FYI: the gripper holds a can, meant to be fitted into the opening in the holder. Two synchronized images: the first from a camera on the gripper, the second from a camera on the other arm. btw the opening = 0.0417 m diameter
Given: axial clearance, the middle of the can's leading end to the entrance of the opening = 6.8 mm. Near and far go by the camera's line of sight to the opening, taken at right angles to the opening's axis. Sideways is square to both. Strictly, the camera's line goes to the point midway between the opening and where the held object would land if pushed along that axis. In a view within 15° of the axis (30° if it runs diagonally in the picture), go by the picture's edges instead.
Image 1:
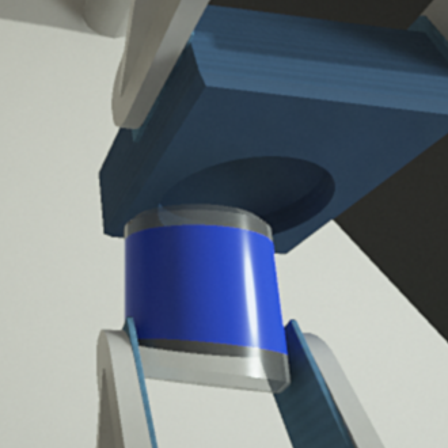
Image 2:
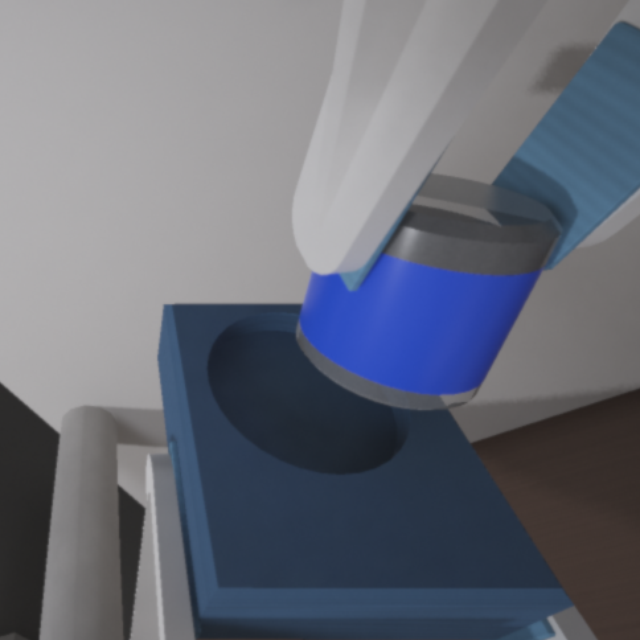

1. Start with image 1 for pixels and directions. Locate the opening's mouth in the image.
(241, 204)
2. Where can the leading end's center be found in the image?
(193, 223)
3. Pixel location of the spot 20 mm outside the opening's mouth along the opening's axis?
(263, 278)
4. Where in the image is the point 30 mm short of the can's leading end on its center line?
(201, 353)
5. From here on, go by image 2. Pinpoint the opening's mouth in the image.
(303, 381)
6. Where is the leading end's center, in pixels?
(378, 358)
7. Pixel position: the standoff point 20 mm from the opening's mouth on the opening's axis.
(333, 318)
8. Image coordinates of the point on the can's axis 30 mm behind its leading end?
(429, 226)
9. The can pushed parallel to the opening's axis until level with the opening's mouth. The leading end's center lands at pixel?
(366, 378)
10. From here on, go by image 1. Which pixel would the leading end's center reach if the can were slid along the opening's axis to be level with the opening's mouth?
(188, 200)
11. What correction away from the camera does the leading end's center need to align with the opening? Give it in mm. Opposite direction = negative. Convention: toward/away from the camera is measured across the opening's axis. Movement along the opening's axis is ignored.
6.8
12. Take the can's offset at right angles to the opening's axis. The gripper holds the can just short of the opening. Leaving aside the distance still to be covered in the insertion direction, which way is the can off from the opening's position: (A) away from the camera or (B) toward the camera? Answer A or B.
B
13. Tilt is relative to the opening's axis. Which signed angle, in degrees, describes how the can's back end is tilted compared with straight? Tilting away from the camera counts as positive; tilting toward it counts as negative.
+10°
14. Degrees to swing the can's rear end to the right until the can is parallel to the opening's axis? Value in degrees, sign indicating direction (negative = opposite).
9
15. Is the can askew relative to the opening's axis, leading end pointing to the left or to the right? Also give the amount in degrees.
right, 9°
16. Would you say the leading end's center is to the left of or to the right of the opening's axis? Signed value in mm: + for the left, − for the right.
12.1
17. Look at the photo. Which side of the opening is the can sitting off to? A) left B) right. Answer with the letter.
A
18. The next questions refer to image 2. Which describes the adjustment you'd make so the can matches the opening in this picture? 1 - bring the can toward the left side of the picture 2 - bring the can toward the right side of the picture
1
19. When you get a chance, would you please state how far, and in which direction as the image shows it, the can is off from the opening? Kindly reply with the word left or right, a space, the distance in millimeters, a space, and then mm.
right 10.3 mm
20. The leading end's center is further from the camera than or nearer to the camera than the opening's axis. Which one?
further
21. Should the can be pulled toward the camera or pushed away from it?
pulled
